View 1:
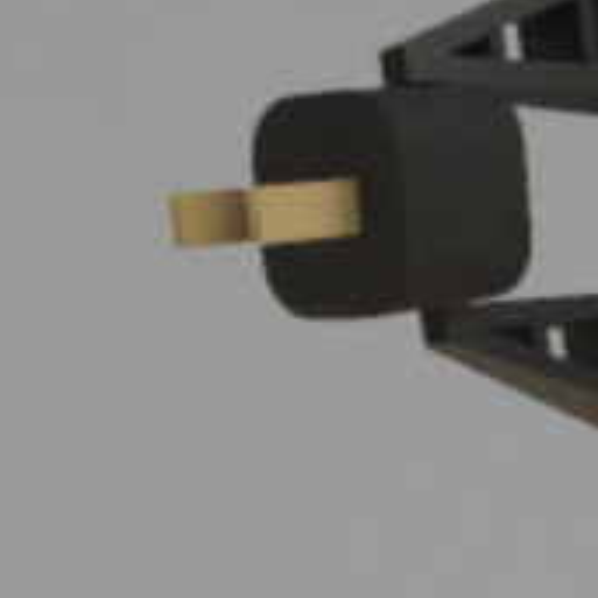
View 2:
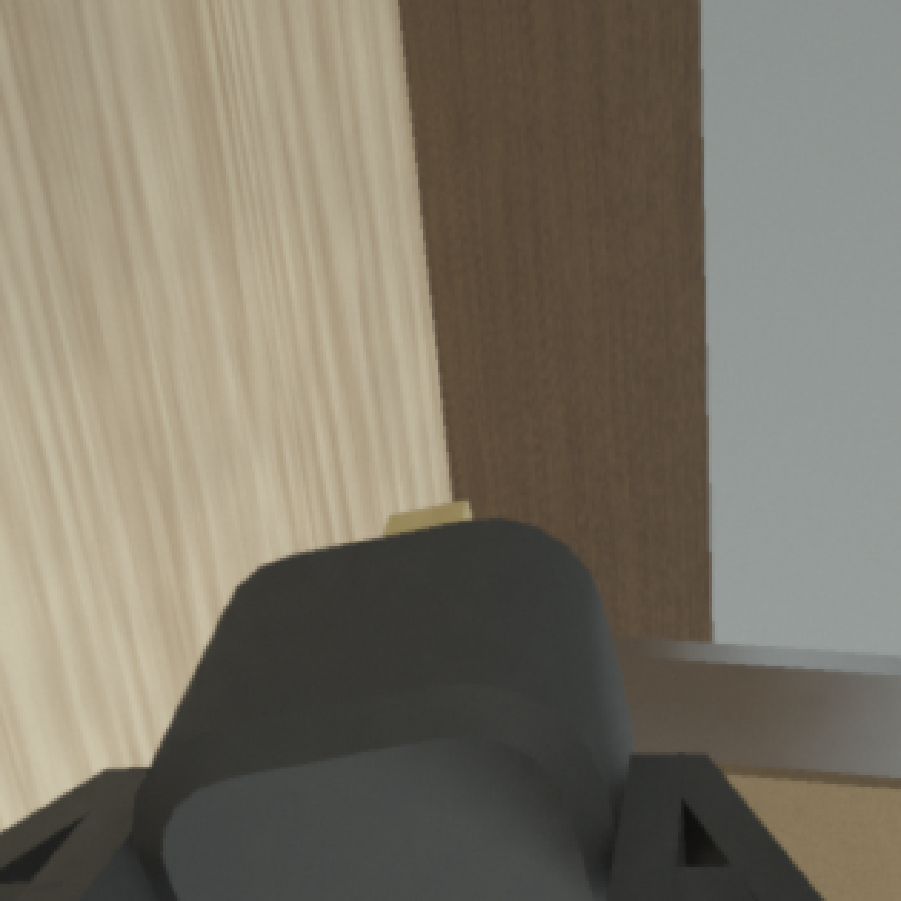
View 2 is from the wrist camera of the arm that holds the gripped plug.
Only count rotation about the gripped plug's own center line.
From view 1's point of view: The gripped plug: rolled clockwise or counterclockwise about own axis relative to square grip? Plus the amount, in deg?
clockwise, 8 degrees
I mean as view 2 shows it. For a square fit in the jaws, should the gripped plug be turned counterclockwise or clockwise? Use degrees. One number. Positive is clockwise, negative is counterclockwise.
8
